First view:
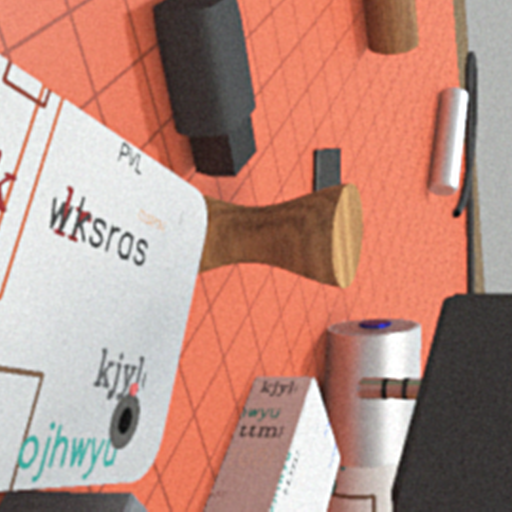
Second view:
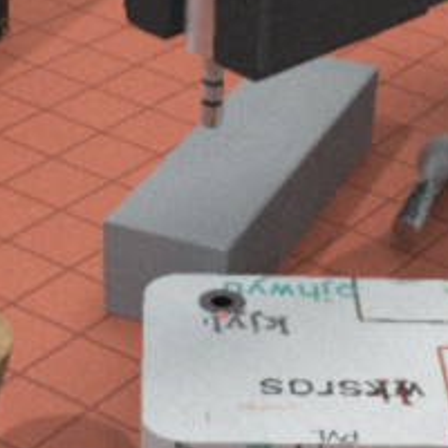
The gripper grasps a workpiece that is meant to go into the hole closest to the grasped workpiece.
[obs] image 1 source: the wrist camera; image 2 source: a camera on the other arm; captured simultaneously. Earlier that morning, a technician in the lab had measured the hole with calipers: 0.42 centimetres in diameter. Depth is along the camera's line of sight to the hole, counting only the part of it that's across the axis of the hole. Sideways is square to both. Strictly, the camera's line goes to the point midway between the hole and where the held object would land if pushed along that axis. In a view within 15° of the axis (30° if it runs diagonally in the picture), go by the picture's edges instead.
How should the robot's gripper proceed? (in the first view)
Shift the workpiece 5.4 mm toward the bottom of the picture and 3.6 mm to the near side. Then guide it straight in.
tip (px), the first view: (358, 388)
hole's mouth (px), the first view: (125, 420)
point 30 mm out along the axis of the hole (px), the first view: (305, 422)
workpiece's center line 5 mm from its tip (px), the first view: (387, 388)
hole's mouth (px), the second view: (222, 301)
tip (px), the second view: (211, 125)
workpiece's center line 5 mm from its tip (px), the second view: (212, 97)
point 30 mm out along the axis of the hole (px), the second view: (229, 151)
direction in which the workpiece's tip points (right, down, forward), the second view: [-0.08, 0.81, 0.58]
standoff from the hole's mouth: 37.3 mm
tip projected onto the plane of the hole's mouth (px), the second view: (203, 318)
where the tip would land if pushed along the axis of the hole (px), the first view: (143, 386)
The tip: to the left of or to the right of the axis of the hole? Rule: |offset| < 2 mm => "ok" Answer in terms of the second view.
left
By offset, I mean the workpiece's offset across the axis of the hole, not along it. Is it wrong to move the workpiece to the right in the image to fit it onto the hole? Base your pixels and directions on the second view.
No
